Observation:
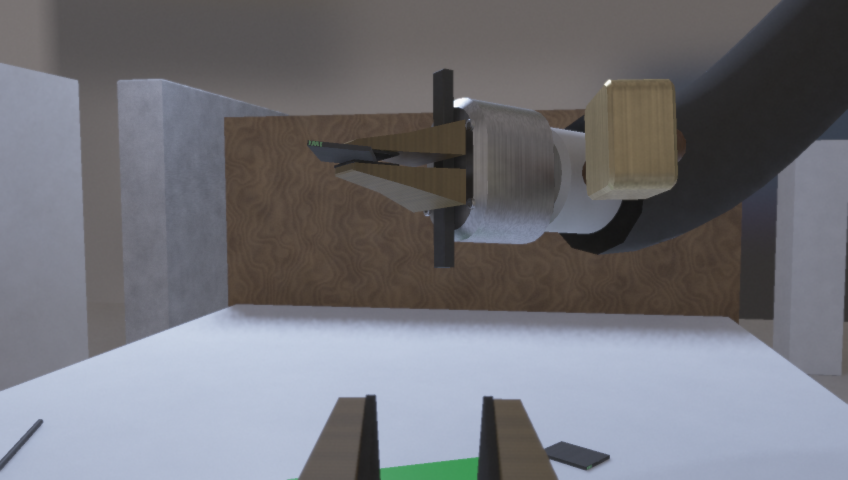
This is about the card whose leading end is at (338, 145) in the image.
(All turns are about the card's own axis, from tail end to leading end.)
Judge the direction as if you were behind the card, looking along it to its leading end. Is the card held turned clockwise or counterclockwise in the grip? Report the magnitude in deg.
Counterclockwise, 6.3 deg
